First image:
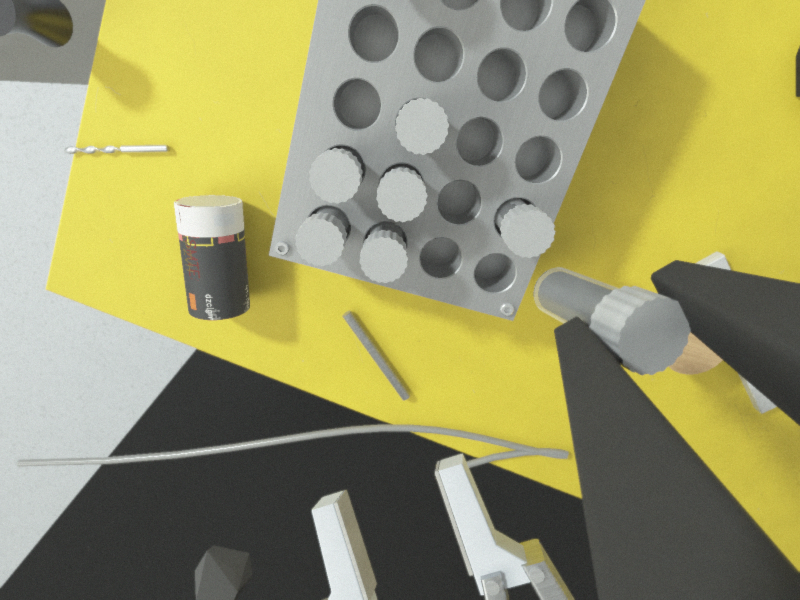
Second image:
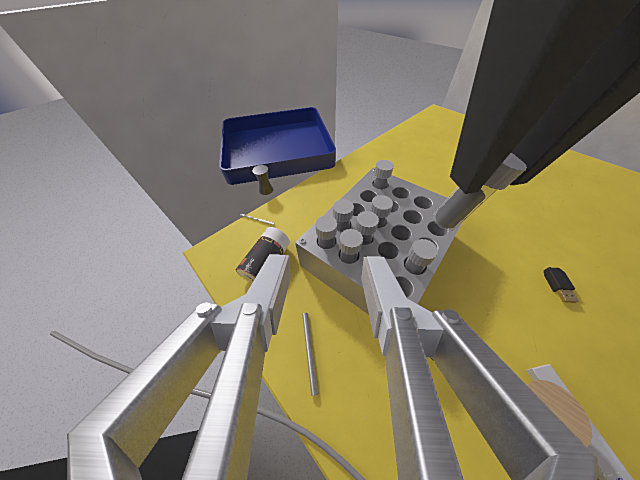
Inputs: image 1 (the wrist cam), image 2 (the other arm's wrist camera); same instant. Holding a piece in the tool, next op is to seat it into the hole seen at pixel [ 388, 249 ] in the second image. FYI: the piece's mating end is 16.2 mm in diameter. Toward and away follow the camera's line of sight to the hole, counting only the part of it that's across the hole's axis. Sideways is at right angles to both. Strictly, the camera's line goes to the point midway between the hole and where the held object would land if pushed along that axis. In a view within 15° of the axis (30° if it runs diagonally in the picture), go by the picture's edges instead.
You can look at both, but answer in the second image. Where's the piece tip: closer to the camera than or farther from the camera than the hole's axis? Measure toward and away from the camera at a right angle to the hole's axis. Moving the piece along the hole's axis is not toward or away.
Closer

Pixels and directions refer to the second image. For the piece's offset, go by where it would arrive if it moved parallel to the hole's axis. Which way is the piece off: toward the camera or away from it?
Toward the camera, 11 mm.

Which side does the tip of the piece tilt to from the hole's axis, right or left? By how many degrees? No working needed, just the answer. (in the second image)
Left, 11°

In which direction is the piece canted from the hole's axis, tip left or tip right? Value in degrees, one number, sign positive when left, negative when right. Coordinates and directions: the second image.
11

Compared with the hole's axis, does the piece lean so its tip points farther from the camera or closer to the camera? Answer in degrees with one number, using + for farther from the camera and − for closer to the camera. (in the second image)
-9
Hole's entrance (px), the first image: [459, 203]
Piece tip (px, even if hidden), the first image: [554, 290]
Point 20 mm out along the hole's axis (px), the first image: [464, 212]
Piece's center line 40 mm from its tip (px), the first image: [633, 327]
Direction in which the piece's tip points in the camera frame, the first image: [-0.22, -0.26, 0.94]
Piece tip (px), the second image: [443, 221]
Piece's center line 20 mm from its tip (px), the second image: [465, 199]
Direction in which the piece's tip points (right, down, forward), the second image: [-0.21, 0.60, 0.77]
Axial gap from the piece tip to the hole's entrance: 69 mm
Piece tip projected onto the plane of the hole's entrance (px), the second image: [411, 271]
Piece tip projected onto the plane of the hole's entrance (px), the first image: [511, 237]

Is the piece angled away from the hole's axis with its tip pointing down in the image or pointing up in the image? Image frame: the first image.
Down

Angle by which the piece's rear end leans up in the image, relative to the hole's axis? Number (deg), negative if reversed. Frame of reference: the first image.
7

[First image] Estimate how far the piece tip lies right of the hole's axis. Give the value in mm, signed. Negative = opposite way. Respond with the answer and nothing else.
25
